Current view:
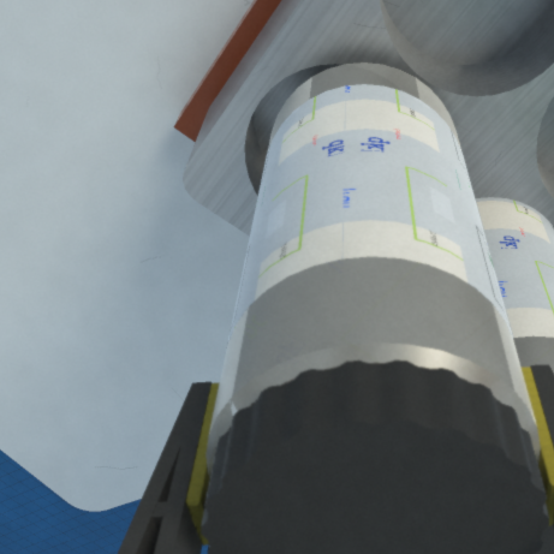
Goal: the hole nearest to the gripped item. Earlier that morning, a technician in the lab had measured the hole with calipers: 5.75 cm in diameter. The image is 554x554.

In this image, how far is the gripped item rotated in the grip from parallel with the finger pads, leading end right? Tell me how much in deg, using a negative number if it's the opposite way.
0
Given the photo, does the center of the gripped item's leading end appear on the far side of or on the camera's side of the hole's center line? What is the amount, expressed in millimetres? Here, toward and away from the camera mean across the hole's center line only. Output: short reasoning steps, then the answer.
Leading end at (365, 159), hole at (339, 161)
Gap along the axis ≈ 5.7 mm
Pushed straight in, it lands at (364, 151)
Its miss has a component of 11.2 px towards the camera
Scale that way ≈ 3.12 px/mm
Offset = 11.2 / 3.12 = 3.6 mm
Answer: Camera's side, 3.6 mm
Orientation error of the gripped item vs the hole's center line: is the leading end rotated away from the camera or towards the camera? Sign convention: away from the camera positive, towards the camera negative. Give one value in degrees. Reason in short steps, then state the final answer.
If it were straight, the gripped item would be seen about 25° from end-on
It's seen about 25° from end-on
Its back end leans 25 - 25 = 0°
Answer: 0
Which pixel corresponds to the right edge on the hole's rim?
(431, 163)
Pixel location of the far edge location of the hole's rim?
(340, 242)
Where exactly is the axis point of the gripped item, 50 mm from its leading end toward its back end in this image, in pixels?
(368, 249)
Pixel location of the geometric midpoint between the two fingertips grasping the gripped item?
(373, 396)
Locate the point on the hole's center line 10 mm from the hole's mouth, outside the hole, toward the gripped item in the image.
(338, 176)
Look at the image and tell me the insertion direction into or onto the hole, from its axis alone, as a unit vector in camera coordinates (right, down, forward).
[-0.05, -0.68, 0.73]
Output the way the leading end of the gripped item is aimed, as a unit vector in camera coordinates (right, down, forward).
[-0.05, -0.68, 0.73]
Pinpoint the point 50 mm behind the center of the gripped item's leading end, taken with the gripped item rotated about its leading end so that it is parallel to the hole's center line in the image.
(367, 249)
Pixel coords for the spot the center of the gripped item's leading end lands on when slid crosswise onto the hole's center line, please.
(339, 170)
